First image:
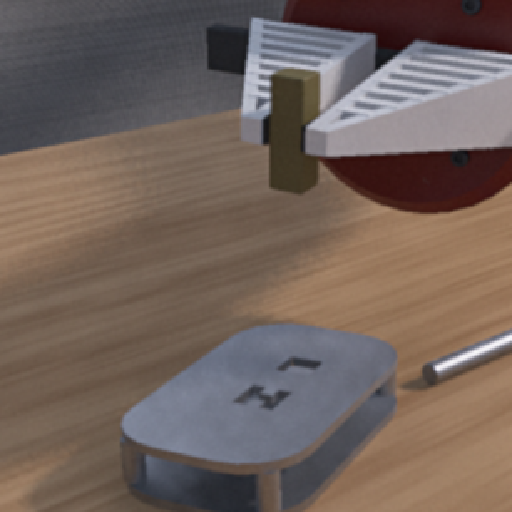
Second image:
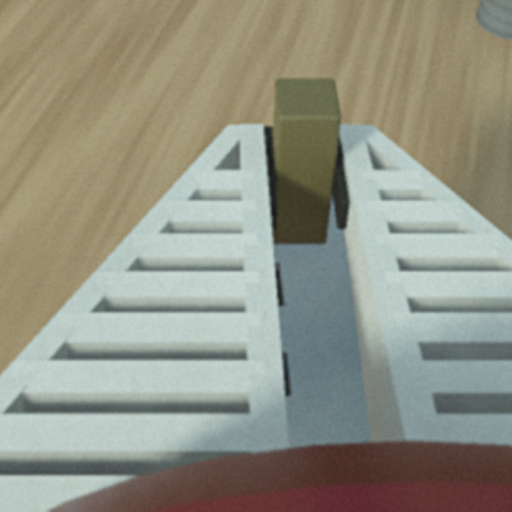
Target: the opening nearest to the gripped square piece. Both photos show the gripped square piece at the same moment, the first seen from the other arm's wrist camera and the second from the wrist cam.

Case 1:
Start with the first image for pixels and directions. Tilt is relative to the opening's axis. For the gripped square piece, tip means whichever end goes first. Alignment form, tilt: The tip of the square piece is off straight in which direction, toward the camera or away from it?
The tip is off straight by 5° away from the camera.
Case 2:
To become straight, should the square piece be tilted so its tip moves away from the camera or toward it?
It should be tilted so its tip moves toward the camera.
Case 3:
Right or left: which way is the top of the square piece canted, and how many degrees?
Right, 2 degrees
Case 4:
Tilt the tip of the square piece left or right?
Right
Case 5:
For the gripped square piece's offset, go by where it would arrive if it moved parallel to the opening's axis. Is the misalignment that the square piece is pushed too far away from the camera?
No
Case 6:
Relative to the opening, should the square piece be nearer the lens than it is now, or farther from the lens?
Farther
